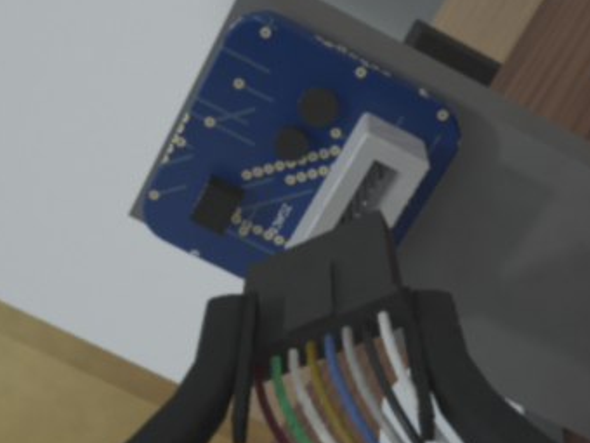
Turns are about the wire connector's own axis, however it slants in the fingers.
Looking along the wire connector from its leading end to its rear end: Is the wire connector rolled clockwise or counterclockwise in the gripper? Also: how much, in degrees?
clockwise, 23.9°

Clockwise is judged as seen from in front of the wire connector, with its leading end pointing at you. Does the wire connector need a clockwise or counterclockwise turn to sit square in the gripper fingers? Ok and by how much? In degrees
counterclockwise, 23.9°
